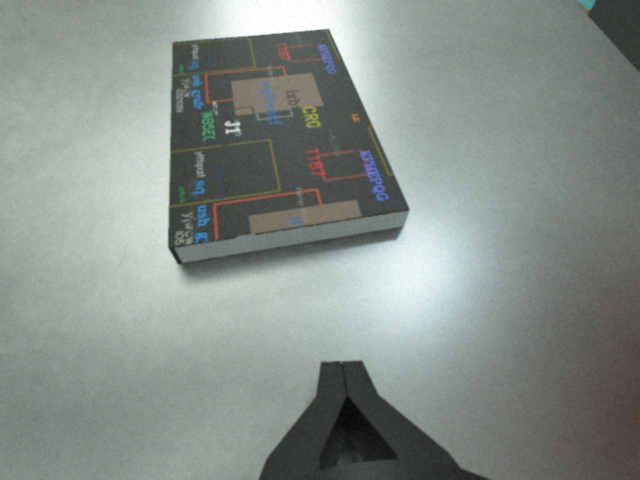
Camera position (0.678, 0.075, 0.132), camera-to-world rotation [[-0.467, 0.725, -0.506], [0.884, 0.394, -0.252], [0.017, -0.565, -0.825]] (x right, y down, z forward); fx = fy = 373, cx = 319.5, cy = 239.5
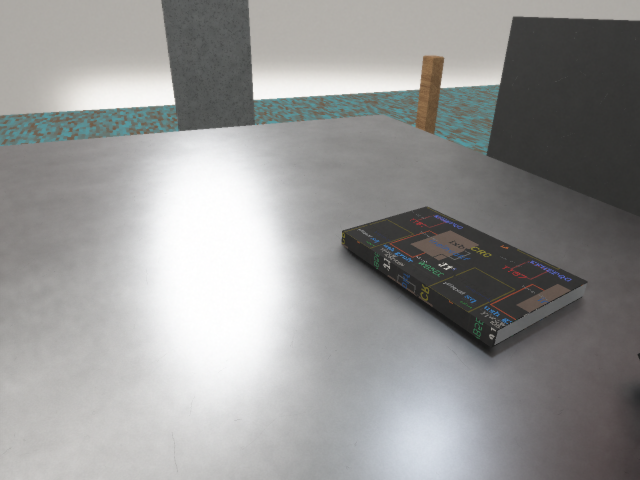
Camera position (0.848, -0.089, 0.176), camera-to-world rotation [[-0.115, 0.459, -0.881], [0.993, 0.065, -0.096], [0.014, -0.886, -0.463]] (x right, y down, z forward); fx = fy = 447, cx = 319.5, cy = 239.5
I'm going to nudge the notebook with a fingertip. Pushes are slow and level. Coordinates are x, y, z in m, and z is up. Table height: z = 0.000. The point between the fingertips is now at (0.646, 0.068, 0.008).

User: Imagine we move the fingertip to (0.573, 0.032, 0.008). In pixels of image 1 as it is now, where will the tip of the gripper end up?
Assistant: (340, 189)

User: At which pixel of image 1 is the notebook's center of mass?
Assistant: (270, 120)

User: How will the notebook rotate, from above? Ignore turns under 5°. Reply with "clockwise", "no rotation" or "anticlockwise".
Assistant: anticlockwise
